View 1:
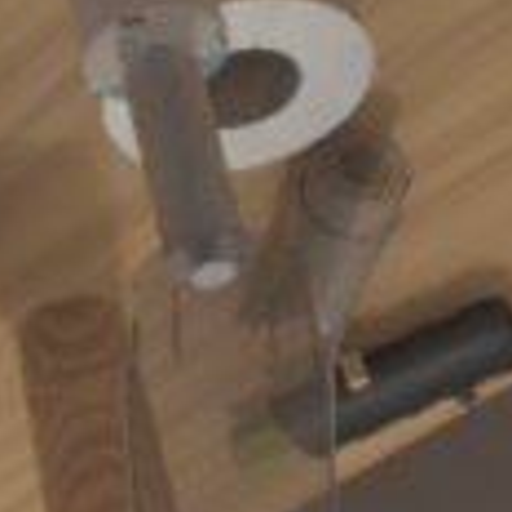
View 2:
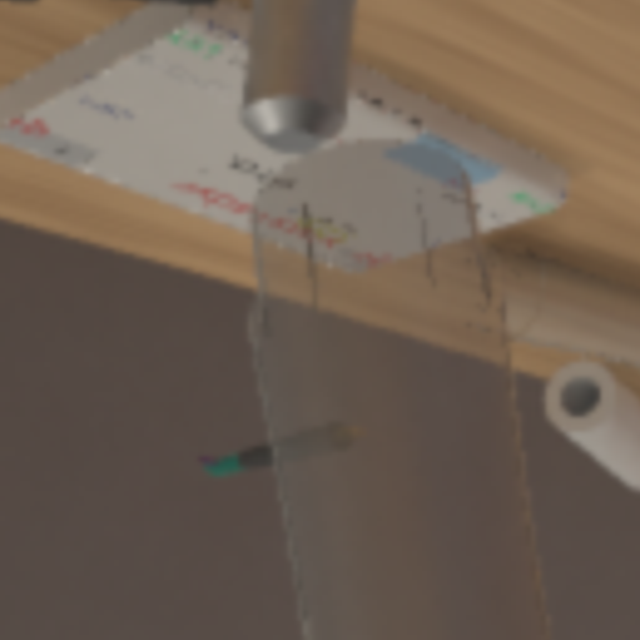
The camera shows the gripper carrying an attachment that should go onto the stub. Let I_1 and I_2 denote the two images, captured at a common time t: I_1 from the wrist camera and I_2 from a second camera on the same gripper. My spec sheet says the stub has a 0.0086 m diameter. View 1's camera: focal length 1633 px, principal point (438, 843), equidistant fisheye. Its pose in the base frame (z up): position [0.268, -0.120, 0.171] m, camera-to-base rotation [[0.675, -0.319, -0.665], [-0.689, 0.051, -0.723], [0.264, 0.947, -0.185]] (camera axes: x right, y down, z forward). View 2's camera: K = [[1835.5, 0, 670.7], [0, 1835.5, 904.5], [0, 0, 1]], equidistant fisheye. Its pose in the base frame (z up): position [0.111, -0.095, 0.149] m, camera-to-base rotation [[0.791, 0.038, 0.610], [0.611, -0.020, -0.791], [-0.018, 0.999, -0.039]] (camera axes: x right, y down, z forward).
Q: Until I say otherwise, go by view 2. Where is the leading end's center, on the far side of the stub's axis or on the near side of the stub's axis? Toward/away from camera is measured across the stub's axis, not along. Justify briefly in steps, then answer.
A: View 2: leading end at (361, 203), stub at (291, 142)
View 1: leading end at (222, 291), stub at (212, 275)
Let g be the gap along the axis, d the offset away from view 2's camera, and s the offset to the right in view 2
s ≈ 6.0 mm
In view 2 it looks 4.6 mm out along the axis: 0.9 g + 0.43 d - 0.01 s = 4.6
In view 1 it looks 0.5 mm across the axis (right is positive): 0.95 d + 0.33 s = 0.5
Solving: g = 5.9 mm, d = -1.6 mm
=> Near side
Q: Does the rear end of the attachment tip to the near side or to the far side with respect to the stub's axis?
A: Near side
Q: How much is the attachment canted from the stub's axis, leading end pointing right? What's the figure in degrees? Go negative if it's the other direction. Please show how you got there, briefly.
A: Leading end at (361, 203)
30 mm back along its center line: (411, 538)
If it were straight, that would be at (339, 568)
The difference has a component of 67.2 px right
At about 13.49 px/mm, that's 67.2 / 13.49 = 5.0 mm
Its rear end leans asin(5.0 / 30) = 10° that way, so its leading end points left
=> -10
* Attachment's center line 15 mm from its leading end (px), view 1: (228, 412)
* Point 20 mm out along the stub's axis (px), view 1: (257, 448)
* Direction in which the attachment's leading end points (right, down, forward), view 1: [-0.11, -0.91, 0.41]
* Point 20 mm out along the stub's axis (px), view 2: (272, 371)
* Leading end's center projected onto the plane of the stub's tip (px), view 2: (366, 138)
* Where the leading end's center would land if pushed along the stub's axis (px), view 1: (209, 242)
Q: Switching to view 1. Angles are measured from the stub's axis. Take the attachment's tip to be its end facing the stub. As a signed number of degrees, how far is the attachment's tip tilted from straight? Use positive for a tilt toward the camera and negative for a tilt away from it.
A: -13°
